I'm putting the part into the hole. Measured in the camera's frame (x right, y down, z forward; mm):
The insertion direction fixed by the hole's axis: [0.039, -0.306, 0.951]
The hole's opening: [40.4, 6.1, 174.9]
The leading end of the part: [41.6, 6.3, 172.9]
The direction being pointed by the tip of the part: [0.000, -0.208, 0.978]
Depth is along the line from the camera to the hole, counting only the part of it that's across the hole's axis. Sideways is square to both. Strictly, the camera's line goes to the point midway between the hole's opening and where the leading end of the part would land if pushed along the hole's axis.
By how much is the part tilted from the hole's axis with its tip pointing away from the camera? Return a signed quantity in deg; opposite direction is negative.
4
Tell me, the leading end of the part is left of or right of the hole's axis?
Right
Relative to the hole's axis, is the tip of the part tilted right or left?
Left
